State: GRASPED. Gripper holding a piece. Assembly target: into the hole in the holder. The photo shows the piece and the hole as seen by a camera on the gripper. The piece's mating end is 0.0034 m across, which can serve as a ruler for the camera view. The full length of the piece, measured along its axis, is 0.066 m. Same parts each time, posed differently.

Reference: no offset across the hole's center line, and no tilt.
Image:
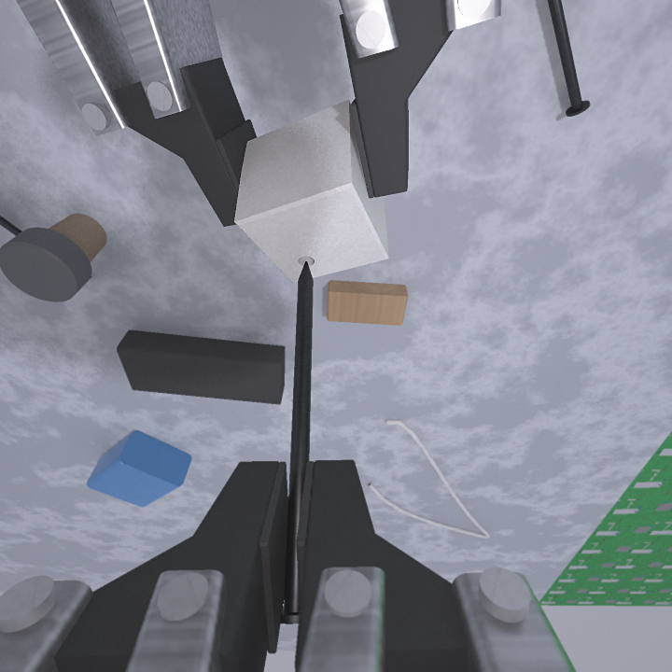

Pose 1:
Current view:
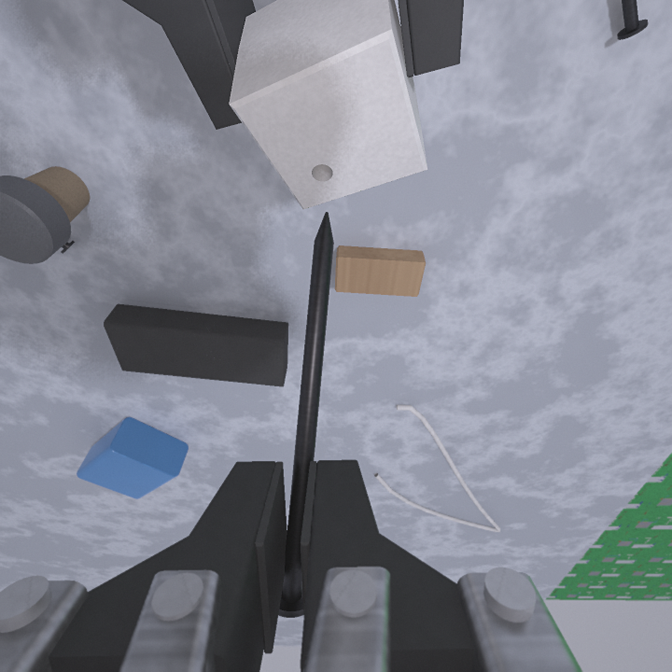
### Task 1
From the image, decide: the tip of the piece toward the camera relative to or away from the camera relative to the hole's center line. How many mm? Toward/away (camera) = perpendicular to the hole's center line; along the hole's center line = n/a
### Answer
1 mm away
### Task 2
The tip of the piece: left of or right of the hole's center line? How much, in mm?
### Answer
1 mm right
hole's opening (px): [322, 173]

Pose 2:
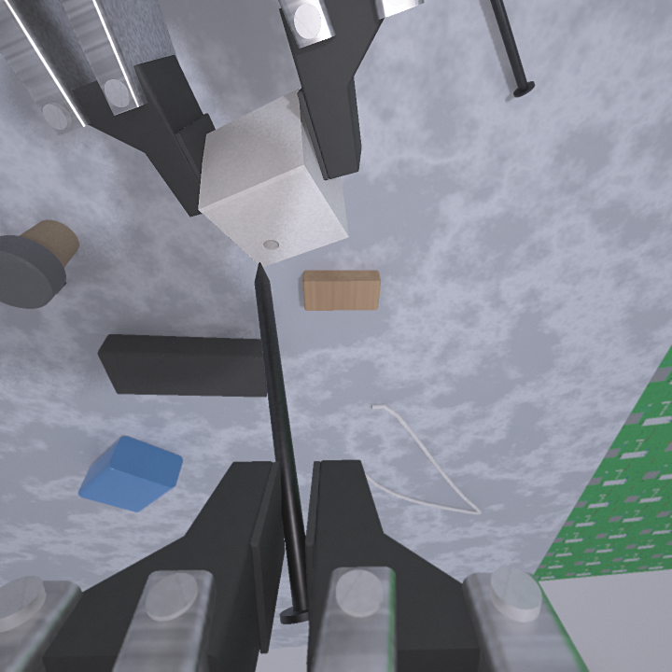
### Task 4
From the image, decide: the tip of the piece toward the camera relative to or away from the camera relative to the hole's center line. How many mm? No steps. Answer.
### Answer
3 mm toward
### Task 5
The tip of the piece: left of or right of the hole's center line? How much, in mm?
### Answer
3 mm left
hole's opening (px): [271, 244]

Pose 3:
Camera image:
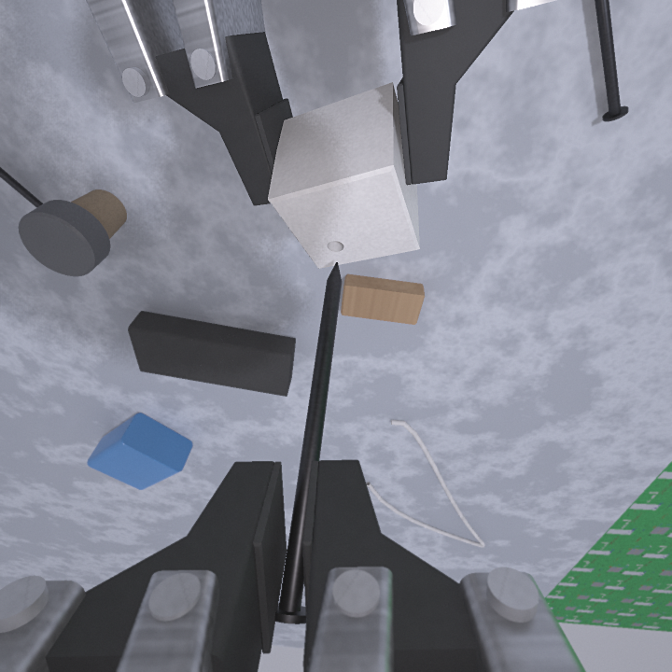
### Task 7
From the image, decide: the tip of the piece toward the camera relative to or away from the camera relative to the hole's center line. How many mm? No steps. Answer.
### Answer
3 mm away
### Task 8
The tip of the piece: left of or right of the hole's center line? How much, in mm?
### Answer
1 mm right
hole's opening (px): [335, 246]

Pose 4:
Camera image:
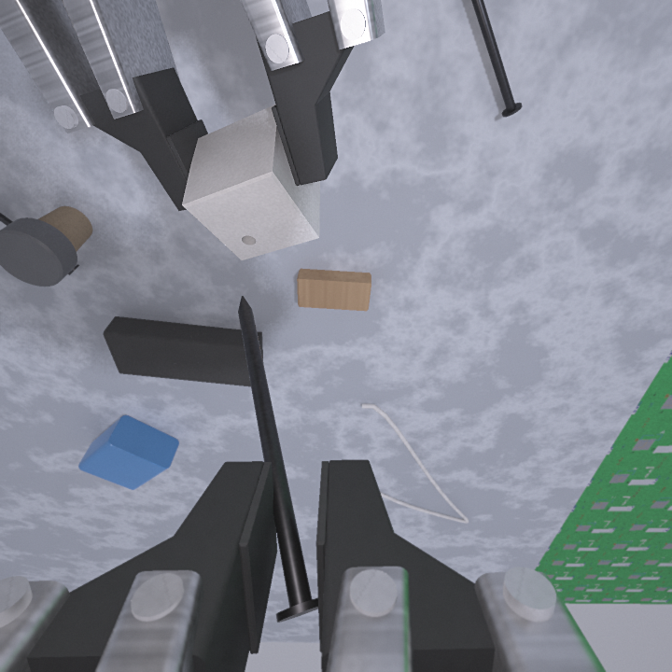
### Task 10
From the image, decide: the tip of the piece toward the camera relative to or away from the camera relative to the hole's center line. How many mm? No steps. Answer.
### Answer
0 mm
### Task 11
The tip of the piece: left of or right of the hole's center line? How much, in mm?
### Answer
0 mm
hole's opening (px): [248, 240]

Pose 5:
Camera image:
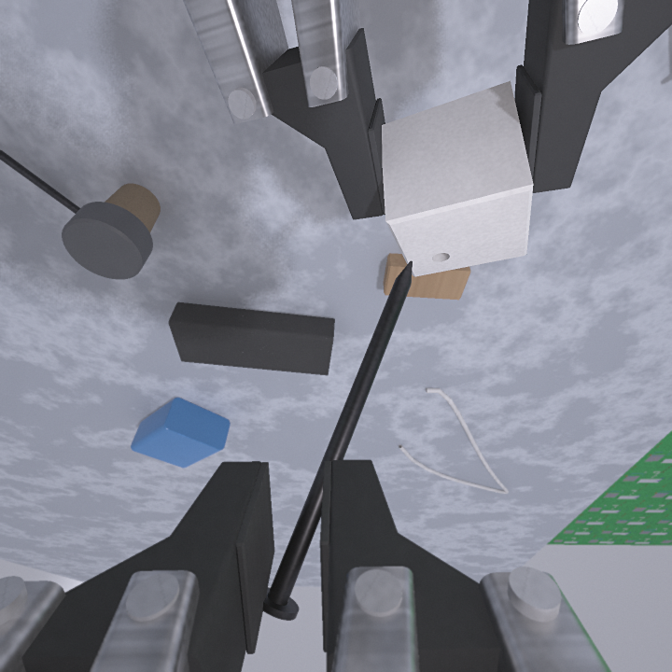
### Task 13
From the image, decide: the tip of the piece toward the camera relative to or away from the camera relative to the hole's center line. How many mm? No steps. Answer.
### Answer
4 mm toward
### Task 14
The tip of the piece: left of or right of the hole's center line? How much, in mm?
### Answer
6 mm left
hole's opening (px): [440, 257]

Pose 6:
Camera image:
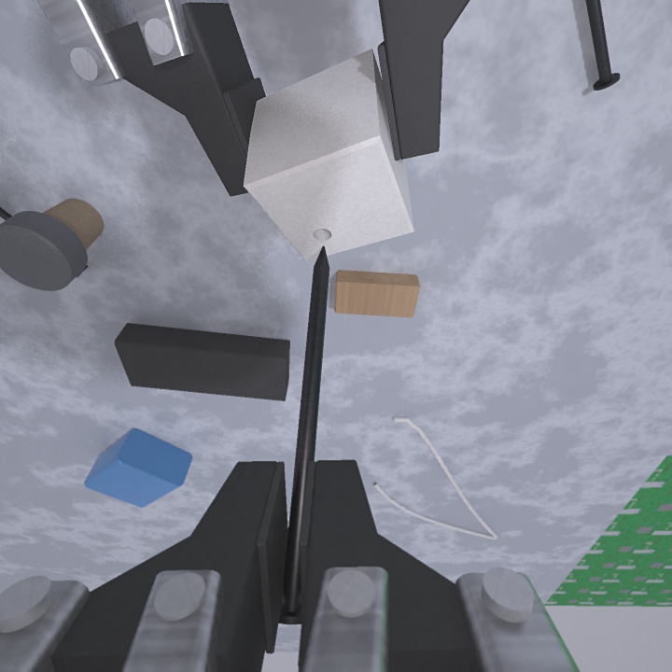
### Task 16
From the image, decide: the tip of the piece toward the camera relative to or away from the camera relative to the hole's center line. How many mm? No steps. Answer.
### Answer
3 mm away
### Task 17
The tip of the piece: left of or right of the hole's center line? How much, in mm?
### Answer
0 mm
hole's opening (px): [322, 234]

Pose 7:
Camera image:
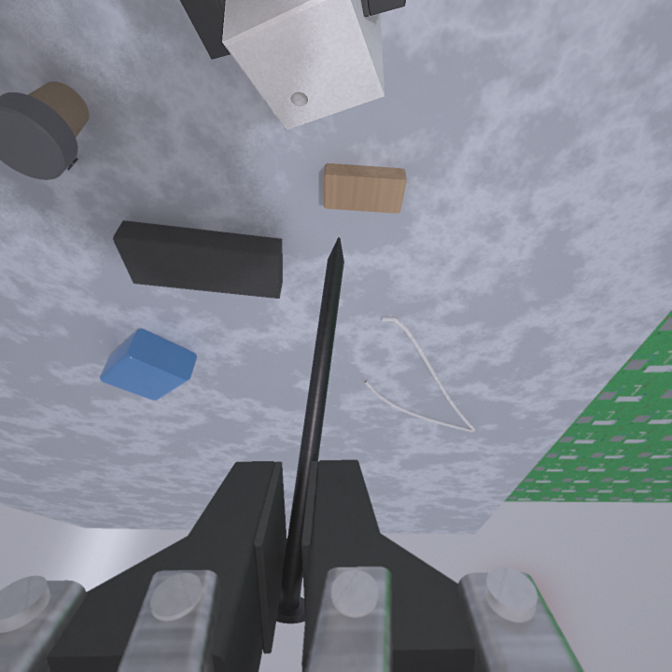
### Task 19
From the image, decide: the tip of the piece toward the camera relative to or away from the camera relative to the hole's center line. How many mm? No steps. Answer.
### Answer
0 mm
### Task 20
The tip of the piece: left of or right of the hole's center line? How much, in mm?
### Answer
8 mm right
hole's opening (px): [299, 99]
